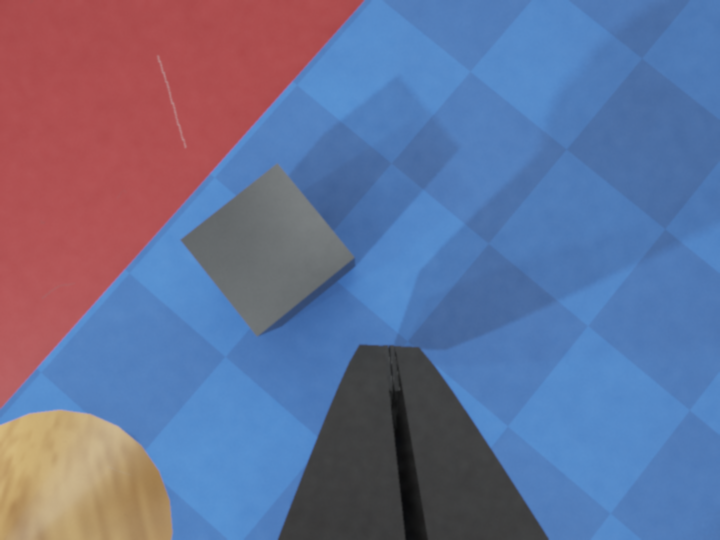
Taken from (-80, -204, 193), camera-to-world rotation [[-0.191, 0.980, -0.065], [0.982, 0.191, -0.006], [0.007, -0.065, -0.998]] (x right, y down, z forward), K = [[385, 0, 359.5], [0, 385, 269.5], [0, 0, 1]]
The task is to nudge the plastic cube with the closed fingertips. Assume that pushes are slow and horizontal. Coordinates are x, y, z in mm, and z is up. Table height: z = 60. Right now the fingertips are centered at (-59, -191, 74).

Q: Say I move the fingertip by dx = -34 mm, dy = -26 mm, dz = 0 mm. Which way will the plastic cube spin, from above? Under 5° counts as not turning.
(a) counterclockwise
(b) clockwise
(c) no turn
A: a

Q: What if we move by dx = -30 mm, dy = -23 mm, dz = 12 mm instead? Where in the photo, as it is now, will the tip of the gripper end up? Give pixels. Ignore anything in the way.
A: (328, 252)

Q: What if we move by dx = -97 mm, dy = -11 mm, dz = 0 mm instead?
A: (409, 61)
